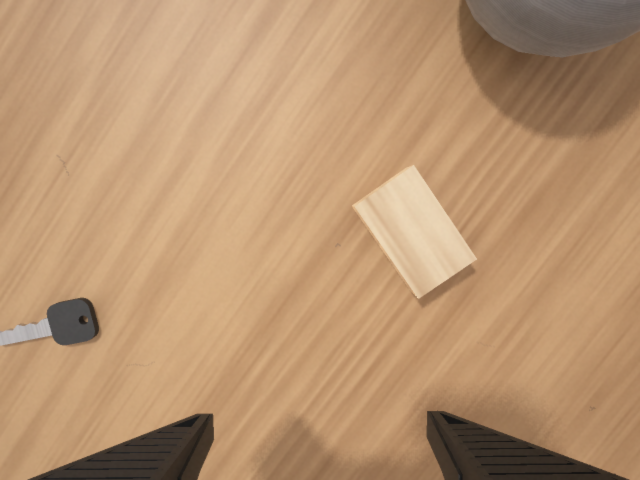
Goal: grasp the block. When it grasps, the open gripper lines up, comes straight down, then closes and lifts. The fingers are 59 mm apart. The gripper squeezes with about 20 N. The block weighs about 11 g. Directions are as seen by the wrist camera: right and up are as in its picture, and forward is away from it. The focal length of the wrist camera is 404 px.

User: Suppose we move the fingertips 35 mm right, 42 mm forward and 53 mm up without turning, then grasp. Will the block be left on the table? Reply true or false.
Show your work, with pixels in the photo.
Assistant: Open fingertips: (335, 237) and (490, 235)
Their height above the table: 17 mm
Way in: clear.
Between the pads: nothing. They close 2 mm short of it.
Answer: true

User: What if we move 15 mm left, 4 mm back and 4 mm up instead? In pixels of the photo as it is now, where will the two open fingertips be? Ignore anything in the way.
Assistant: (154, 417) and (375, 414)

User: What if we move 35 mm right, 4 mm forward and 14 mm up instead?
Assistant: (339, 369) and (544, 367)

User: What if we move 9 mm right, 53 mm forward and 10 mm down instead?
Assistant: (268, 392) and (413, 390)

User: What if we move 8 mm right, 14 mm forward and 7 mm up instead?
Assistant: (251, 382) and (440, 380)

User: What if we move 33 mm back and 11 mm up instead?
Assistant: (169, 446) and (471, 443)
